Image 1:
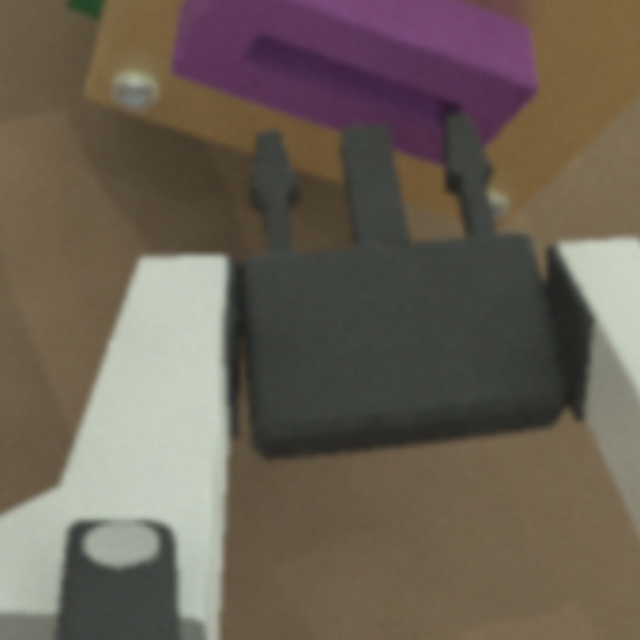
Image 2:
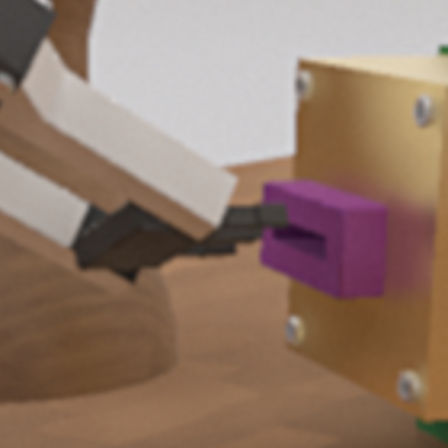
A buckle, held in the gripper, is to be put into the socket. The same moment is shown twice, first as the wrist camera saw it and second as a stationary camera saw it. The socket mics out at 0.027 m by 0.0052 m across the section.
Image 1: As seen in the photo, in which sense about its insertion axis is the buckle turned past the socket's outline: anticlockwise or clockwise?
anticlockwise

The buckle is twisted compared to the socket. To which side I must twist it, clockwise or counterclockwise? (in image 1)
Clockwise

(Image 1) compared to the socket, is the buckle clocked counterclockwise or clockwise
counterclockwise

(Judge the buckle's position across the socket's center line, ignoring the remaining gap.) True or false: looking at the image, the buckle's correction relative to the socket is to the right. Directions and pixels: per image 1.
False

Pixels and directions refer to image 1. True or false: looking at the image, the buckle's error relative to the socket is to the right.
True

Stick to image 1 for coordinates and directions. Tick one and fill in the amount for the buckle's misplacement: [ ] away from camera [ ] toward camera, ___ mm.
Toward camera, 1.9 mm

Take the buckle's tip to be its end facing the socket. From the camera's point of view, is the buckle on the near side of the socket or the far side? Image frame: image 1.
The near side.

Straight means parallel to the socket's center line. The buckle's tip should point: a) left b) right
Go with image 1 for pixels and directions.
b

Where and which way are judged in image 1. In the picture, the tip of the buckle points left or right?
left
